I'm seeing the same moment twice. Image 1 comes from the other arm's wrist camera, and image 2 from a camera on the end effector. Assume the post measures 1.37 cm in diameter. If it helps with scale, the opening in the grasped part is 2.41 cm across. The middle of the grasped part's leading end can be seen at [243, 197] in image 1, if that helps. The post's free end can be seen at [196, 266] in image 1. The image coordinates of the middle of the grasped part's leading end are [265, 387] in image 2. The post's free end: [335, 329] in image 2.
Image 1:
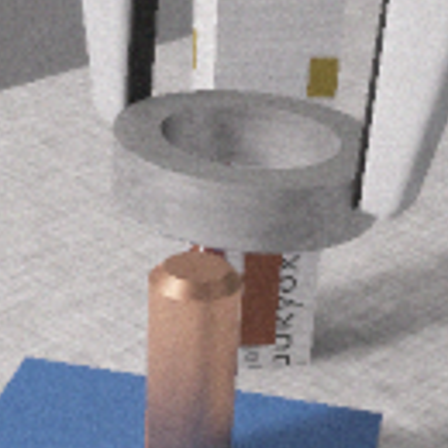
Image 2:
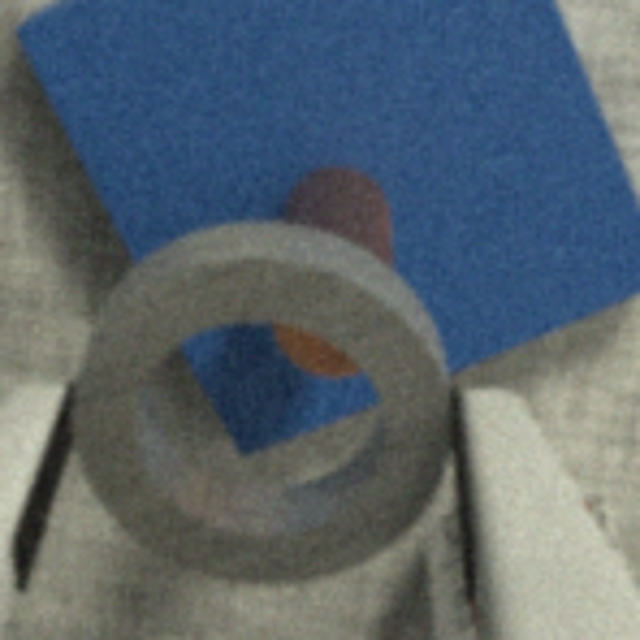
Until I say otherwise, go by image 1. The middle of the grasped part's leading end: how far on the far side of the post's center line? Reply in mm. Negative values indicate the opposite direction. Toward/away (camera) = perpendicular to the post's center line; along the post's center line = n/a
-3.5
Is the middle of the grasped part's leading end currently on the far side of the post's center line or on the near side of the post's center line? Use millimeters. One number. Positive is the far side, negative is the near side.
-3.5
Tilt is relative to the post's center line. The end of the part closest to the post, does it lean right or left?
It leans left.
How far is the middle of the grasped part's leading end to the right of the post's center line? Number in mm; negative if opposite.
6.1
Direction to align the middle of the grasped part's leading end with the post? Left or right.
left
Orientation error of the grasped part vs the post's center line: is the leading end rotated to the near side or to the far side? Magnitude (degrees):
1.9° to the near side
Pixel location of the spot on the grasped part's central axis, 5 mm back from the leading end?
[247, 162]
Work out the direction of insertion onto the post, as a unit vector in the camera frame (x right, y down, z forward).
[-0.03, 0.84, 0.54]
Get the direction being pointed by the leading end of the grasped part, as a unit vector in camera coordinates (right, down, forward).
[-0.08, 0.85, 0.52]
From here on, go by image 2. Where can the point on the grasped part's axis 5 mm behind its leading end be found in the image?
[262, 412]
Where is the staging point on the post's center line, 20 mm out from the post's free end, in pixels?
[334, 414]
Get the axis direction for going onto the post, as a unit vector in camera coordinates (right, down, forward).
[-0.02, -0.28, 0.96]
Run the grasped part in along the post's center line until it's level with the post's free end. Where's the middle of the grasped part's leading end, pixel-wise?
[271, 335]
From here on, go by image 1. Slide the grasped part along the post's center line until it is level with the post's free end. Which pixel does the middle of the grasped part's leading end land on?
[238, 279]
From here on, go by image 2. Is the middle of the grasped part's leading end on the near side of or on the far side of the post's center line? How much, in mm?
1.2 mm to the far side
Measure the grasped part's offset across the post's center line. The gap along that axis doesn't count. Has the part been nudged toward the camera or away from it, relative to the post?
Away from it
